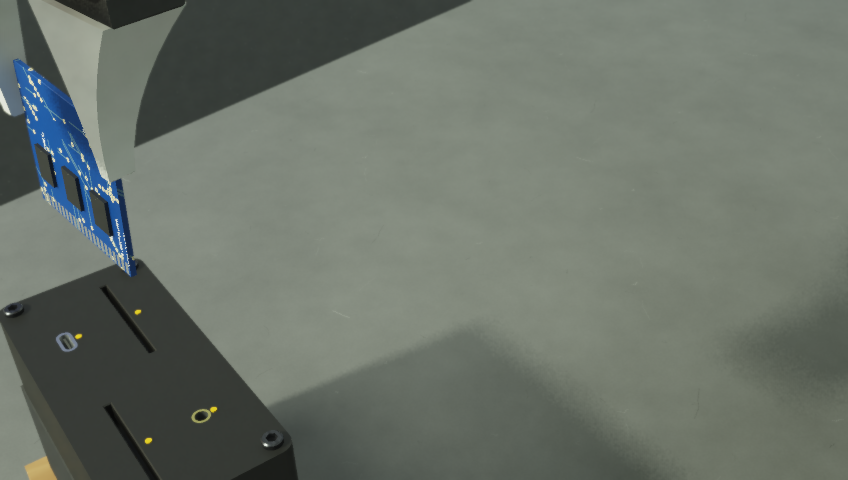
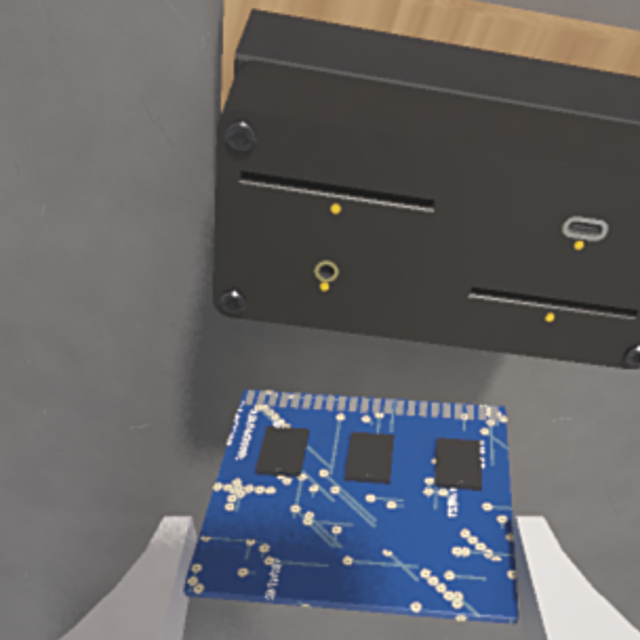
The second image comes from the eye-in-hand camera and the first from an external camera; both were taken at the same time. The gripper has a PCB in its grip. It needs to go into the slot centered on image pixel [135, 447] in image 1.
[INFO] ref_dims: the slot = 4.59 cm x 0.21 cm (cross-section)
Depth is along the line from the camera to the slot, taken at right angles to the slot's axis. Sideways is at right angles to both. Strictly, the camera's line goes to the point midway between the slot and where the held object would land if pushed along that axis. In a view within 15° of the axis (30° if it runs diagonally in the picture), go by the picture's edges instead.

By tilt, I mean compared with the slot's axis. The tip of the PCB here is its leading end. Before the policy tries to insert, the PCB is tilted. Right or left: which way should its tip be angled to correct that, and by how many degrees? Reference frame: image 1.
Right, 3.7 degrees
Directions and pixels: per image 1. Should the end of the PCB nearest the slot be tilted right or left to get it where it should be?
right
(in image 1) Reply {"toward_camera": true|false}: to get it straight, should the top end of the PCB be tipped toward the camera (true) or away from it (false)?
{"toward_camera": false}
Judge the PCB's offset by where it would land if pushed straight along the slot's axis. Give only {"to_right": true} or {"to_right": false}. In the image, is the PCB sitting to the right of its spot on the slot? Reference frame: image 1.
{"to_right": true}
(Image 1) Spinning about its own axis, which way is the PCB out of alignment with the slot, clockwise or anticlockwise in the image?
It's out anticlockwise.
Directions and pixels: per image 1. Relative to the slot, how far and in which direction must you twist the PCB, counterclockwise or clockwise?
Twist it 8.9° clockwise.
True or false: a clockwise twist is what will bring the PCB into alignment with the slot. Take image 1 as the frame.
True
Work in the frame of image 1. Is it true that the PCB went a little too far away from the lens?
Yes
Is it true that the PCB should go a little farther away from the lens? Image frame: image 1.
No
